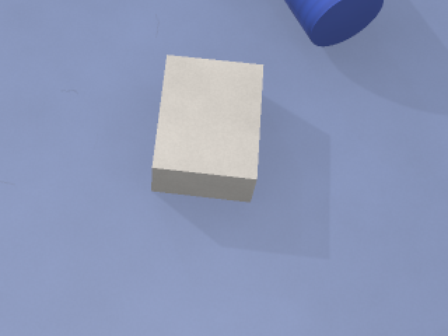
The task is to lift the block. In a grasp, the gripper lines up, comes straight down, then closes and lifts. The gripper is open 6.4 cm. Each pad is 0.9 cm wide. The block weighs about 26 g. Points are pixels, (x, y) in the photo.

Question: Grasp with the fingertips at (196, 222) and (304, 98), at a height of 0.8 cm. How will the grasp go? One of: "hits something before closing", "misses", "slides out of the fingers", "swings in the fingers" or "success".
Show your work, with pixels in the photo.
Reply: Way in: clear.
The fingers overlap it by 1.0 cm from their tips.
They meet a corner or a slope.
That's too steep for friction to hold.
Answer: slides out of the fingers
